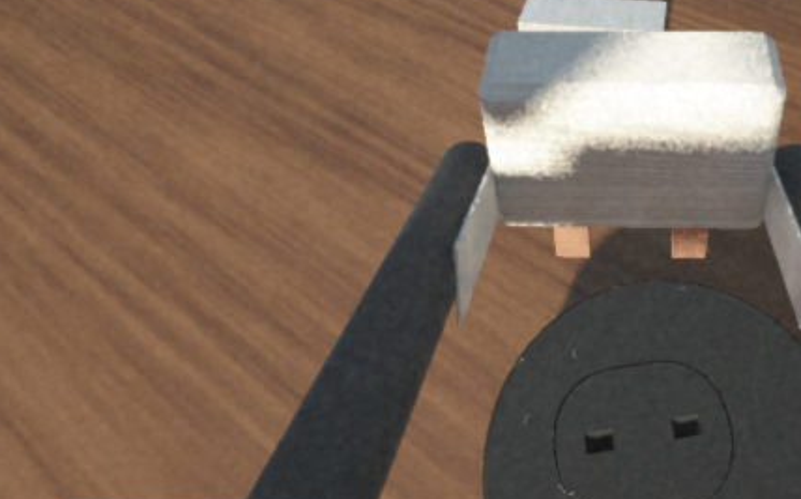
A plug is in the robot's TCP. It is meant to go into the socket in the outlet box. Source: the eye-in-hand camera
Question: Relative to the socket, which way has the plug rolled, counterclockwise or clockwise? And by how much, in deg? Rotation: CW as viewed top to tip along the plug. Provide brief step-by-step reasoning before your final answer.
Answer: Across its tip, its midline runs from (557, 248) to (704, 250)
Matched to the socket, that would run from (557, 260) to (702, 238)
So it's rolled about 10° clockwise
=> 10° clockwise
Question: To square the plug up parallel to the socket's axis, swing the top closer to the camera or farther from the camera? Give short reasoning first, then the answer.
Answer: If it were straight, the plug would be seen about 36° from end-on
It's seen about 32° from end-on
Its top leans 36 - 32 = 4° closer to the camera, so its tip points farther from the camera
=> farther
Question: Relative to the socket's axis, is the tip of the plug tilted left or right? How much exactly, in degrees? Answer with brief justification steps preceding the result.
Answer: Tip at (630, 249)
50 mm back along its center line: (632, 63)
If it were straight, that would be at (631, 46)
The difference has a component of 0.9 px right
At about 6.48 px/mm, that's 0.9 / 6.48 = 0.1 mm
Its top leans asin(0.1 / 50) = 0° that way
=> 0°
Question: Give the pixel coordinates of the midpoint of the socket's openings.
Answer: (643, 433)
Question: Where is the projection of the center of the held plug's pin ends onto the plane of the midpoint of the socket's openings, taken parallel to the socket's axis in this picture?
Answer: (630, 442)
